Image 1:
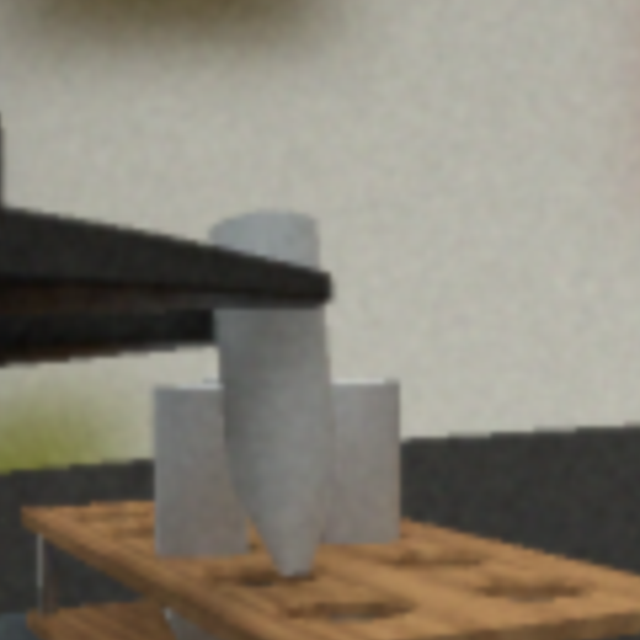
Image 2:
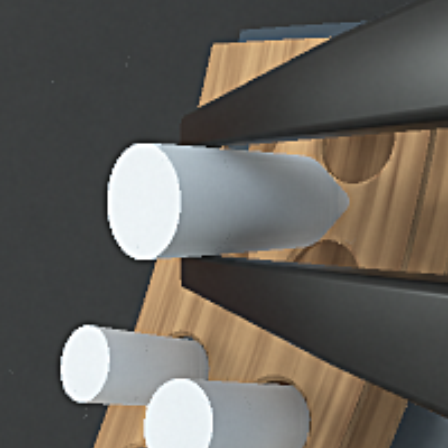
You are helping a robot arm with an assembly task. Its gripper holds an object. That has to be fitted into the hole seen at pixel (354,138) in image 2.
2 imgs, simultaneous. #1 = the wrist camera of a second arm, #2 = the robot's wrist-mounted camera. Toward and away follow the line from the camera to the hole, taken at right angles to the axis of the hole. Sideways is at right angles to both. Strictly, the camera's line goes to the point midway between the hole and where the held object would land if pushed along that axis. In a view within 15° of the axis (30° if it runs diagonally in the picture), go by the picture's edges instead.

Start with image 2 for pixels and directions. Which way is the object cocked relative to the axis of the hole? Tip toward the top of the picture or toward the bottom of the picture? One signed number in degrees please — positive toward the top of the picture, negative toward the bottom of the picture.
13
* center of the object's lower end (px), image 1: [295, 575]
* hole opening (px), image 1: [344, 606]
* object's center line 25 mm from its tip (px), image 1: [281, 436]
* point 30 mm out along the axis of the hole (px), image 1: [342, 426]
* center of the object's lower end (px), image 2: [340, 201]
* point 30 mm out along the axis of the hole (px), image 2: [290, 96]
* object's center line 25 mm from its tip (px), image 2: [280, 201]
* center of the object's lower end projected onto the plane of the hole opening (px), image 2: [346, 204]
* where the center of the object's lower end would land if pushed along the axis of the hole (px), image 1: [296, 591]
